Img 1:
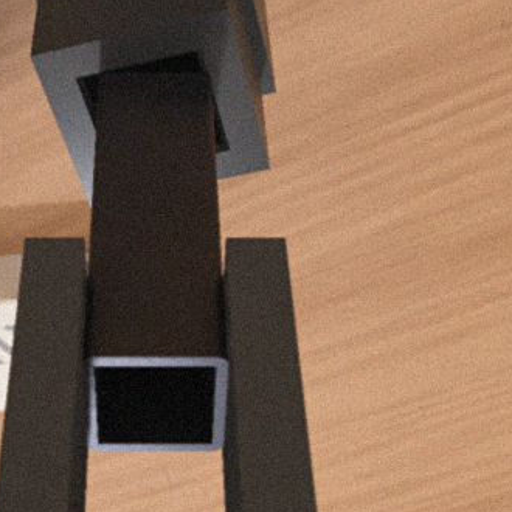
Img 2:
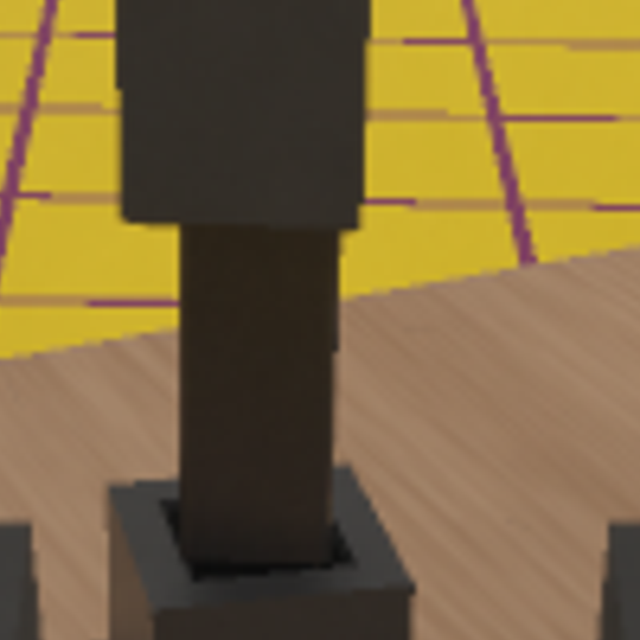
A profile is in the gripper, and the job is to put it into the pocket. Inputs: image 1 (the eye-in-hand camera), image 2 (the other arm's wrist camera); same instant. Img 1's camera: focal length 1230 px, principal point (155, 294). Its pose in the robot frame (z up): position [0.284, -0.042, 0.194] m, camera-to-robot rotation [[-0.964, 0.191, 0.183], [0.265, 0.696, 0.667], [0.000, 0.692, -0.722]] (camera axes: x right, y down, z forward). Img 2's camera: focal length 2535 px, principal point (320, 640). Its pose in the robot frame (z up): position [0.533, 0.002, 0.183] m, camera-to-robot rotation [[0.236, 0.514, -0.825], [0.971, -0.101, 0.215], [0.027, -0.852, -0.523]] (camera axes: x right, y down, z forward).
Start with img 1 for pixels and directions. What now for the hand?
Roll the profile 15° anticlockwise, as seen from its back end. Then push it straight in.
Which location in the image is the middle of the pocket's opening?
(154, 115)
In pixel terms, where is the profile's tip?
(155, 119)
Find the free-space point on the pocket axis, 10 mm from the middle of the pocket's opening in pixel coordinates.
(154, 159)
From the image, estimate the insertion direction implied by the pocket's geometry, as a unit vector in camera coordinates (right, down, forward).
[0.00, -0.69, 0.72]
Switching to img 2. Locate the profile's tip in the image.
(258, 526)
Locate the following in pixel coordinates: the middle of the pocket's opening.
(255, 532)
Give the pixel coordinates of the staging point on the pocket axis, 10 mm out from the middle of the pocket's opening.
(257, 445)
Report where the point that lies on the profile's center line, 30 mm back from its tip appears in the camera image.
(262, 254)
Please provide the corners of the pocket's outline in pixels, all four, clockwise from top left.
(166, 503), (312, 490), (348, 562), (195, 577)
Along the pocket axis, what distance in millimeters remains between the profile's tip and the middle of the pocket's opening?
0.7 mm
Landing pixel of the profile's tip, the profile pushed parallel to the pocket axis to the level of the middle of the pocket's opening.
(258, 532)
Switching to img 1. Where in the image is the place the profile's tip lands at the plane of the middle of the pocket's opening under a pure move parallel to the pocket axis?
(155, 116)
